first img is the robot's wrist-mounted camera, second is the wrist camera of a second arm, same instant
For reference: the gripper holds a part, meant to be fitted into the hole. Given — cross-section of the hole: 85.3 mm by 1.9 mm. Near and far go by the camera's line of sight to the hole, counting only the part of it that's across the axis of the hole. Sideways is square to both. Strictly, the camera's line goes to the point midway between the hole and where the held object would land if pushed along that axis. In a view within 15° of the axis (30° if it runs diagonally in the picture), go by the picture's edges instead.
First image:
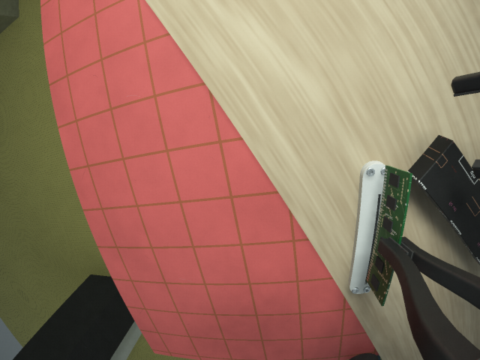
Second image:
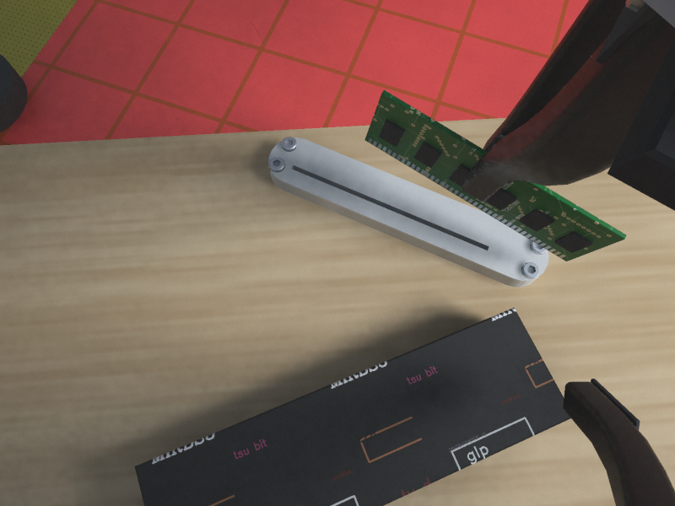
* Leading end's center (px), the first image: (378, 226)
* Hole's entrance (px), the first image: (373, 243)
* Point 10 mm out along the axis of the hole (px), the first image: (376, 250)
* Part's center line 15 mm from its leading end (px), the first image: (386, 235)
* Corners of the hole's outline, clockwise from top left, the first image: (378, 196), (380, 196), (366, 282), (364, 283)
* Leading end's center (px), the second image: (465, 198)
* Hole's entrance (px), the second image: (387, 206)
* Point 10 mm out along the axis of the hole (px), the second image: (390, 194)
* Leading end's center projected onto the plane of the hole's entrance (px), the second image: (454, 221)
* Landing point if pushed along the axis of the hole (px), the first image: (371, 214)
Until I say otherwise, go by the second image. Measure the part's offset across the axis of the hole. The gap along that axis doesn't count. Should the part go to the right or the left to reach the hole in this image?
The left
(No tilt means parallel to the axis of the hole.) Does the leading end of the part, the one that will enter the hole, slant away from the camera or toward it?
away
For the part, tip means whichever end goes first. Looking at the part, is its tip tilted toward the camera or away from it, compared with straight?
away
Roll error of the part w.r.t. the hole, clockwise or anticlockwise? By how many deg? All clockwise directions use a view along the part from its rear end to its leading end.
Clockwise, 5.5°
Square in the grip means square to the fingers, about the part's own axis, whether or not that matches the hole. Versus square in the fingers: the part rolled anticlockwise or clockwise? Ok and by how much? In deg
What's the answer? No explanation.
Clockwise, 1.3°
